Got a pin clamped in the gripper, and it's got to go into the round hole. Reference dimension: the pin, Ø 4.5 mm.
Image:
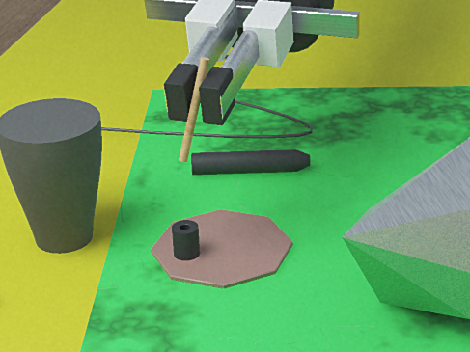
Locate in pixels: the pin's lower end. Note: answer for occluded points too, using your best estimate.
[183, 160]
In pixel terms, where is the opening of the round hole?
[185, 226]
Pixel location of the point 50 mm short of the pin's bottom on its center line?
[203, 66]
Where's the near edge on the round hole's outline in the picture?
[185, 229]
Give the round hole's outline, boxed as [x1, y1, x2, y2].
[179, 224, 190, 229]
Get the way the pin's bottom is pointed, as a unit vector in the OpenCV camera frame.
[-0.23, 0.92, 0.30]
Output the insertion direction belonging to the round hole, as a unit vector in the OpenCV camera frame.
[0.01, 0.88, 0.48]
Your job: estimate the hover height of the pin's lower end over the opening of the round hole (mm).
40.6 mm
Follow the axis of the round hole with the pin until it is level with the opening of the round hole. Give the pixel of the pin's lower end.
[187, 228]
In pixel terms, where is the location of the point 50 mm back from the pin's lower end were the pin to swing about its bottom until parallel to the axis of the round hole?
[176, 69]
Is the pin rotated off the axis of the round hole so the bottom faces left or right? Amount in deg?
left, 15°
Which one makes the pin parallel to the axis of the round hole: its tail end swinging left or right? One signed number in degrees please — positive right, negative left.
-15
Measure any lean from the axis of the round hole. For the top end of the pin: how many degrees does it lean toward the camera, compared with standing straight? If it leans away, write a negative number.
-9°
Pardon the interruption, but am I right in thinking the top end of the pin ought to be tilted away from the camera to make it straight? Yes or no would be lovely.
No
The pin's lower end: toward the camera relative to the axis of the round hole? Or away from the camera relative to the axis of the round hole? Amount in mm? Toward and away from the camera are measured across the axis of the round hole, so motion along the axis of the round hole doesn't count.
toward, 2.3 mm
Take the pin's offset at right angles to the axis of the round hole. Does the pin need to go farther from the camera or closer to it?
Farther from the camera, by 2.3 mm.
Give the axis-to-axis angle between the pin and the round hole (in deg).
17°
